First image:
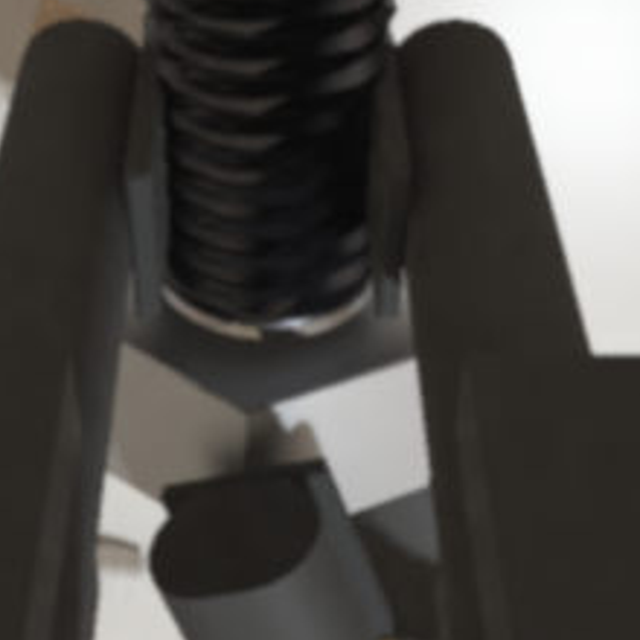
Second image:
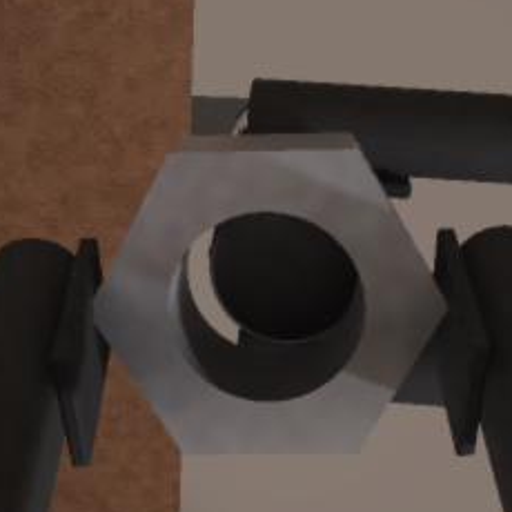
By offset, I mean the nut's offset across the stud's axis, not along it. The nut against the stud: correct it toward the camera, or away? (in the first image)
toward the camera
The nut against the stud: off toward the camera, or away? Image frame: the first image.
away
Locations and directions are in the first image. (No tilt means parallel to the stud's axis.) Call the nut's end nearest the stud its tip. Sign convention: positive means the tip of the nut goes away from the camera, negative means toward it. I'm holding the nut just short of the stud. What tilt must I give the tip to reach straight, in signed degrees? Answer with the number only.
2.5
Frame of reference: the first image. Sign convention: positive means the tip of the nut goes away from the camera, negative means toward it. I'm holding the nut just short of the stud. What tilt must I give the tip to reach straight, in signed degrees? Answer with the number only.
2.5
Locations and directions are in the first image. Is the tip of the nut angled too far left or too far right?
Too far right
